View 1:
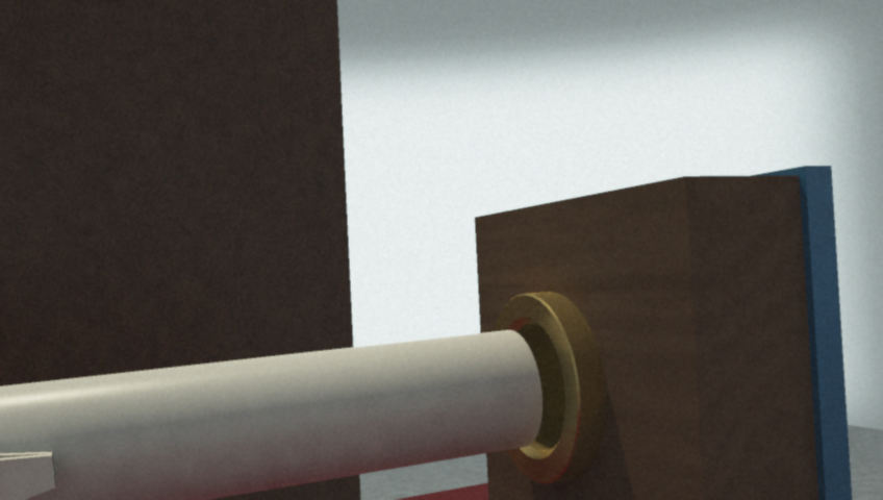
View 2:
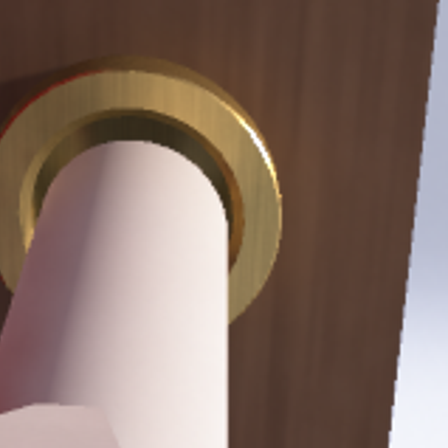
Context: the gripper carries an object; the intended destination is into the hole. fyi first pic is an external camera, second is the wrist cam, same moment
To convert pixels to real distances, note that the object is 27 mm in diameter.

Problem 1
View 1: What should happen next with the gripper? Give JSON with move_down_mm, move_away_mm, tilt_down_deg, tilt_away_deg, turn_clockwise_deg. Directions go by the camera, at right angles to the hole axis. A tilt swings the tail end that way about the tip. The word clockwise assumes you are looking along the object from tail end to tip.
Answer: {"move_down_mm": 0.2, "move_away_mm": 0.5, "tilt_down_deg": -2, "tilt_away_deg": -1, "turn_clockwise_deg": 0}
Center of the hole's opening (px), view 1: (529, 387)
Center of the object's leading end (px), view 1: (514, 388)
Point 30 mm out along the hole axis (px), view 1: (409, 400)
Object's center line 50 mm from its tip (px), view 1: (302, 417)
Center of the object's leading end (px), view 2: (134, 232)
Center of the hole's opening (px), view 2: (132, 219)
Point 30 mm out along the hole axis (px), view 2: (128, 299)
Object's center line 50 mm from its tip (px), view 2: (112, 373)
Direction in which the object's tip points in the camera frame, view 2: [-0.08, -0.52, 0.85]
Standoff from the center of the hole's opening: 4.0 mm
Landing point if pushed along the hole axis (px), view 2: (134, 223)
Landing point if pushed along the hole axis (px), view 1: (529, 386)
